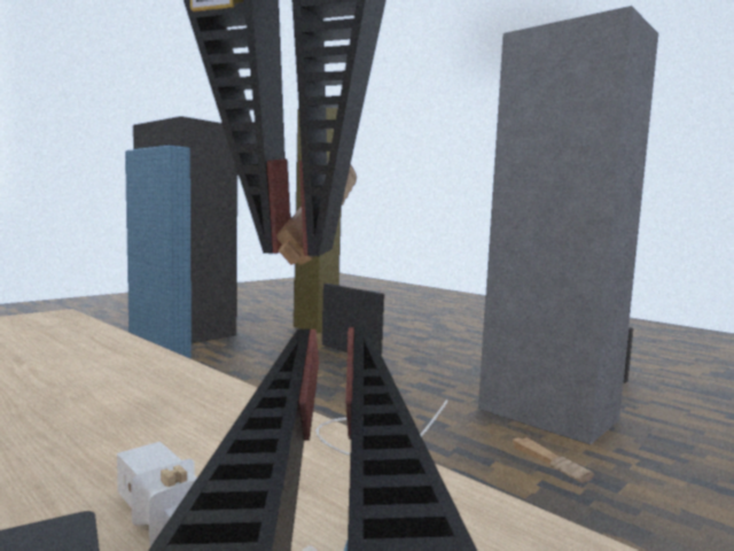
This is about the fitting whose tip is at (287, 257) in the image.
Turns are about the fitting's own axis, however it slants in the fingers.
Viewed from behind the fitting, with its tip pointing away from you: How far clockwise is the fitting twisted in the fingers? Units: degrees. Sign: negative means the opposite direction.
28.8

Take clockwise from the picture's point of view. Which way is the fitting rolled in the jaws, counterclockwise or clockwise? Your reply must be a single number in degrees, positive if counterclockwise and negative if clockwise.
28.8
